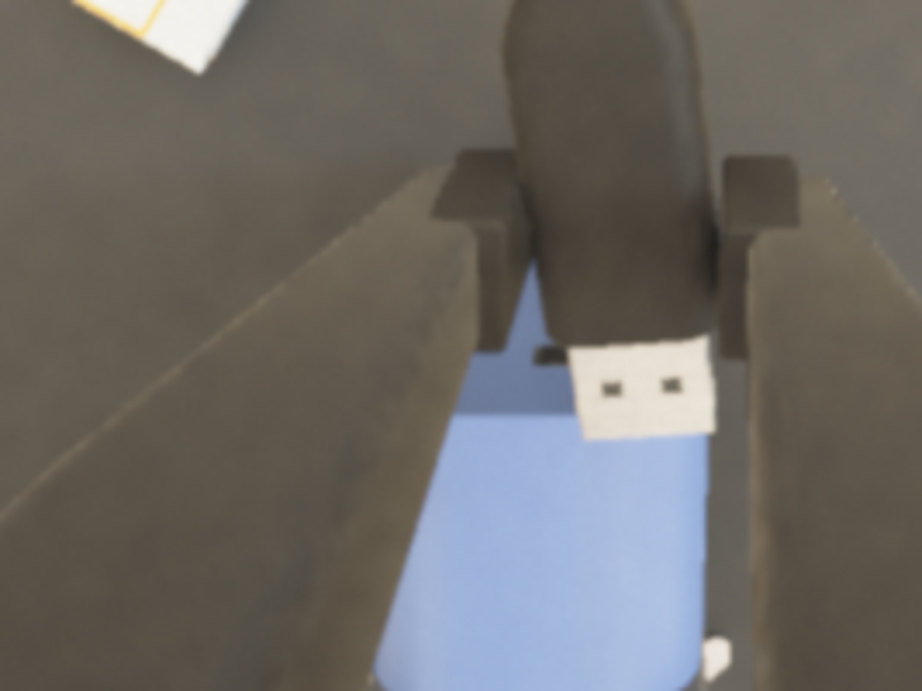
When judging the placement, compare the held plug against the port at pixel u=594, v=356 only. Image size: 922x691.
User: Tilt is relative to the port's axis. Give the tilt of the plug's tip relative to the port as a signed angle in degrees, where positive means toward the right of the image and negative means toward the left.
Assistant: +7°

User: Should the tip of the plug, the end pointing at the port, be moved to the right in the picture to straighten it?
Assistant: No

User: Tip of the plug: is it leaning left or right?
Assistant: Right.

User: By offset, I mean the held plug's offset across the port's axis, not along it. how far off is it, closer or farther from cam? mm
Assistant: closer, 24 mm

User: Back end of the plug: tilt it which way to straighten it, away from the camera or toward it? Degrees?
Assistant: Away from the camera, 12°

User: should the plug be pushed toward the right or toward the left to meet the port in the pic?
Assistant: toward the left
